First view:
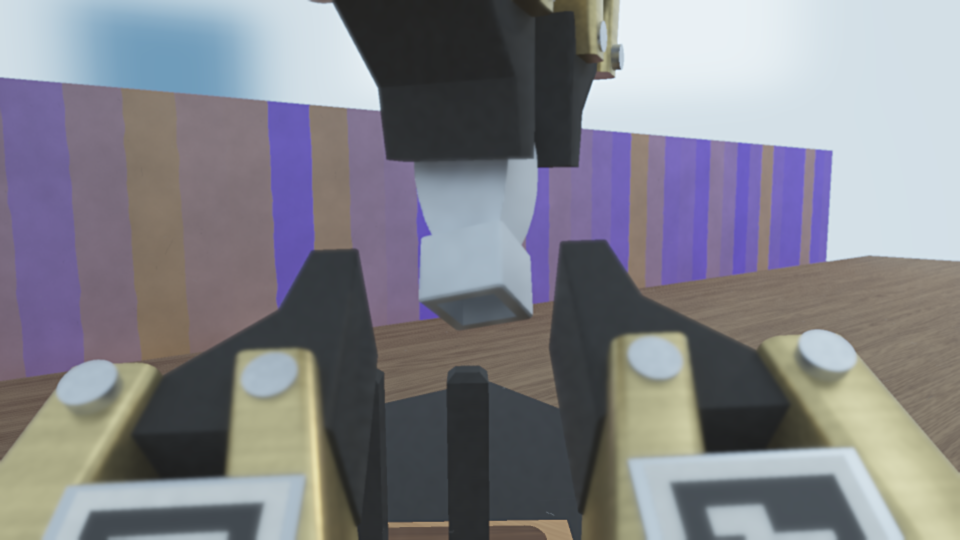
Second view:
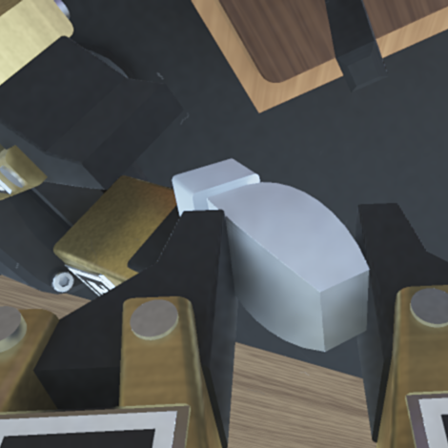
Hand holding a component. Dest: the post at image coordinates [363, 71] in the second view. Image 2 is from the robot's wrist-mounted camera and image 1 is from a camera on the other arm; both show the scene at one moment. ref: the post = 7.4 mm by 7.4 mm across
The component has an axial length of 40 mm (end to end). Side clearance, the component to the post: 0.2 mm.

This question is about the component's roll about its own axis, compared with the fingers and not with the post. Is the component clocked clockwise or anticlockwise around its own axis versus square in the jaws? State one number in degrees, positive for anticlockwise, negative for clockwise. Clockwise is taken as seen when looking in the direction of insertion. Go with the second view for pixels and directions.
+4

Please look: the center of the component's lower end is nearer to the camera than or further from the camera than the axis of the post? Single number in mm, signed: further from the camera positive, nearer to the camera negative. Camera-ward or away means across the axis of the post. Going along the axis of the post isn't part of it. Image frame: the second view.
+14.5

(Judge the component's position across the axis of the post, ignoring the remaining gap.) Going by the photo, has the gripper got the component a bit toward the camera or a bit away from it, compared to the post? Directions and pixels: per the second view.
A bit away from the camera, 14.5 mm.

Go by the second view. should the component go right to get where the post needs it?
yes

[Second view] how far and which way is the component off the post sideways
27.6 mm left

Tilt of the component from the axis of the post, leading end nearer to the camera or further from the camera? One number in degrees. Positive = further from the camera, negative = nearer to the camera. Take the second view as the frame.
+15

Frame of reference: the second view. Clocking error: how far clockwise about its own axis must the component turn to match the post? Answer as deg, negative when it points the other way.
-25

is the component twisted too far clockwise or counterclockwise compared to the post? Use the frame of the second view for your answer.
clockwise

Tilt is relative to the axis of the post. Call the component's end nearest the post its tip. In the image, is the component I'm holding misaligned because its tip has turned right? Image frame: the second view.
No

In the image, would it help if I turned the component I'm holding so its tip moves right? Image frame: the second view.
Yes
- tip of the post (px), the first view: (467, 368)
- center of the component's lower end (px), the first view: (477, 310)
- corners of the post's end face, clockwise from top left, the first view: (455, 365), (479, 365), (479, 372), (455, 372)
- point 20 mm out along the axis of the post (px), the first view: (466, 258)
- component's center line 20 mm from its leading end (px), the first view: (477, 180)
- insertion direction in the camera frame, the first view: [0.01, 0.99, 0.12]
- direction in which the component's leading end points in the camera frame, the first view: [0.00, 0.89, -0.45]
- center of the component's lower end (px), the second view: (208, 197)
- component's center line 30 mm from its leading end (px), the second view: (302, 274)
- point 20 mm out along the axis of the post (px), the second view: (379, 131)
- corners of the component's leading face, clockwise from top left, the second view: (170, 175), (233, 157), (243, 215), (184, 236)
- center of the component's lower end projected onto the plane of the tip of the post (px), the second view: (216, 144)
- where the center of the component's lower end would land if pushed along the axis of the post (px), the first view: (478, 434)

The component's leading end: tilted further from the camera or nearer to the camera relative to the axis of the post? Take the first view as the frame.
nearer

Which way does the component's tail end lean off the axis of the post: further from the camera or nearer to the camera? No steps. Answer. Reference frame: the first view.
further
